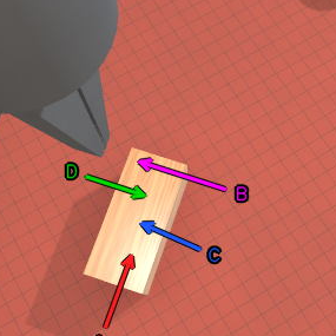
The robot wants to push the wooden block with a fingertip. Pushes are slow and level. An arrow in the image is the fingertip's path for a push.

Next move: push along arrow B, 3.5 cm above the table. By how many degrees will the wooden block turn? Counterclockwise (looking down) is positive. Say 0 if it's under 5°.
36
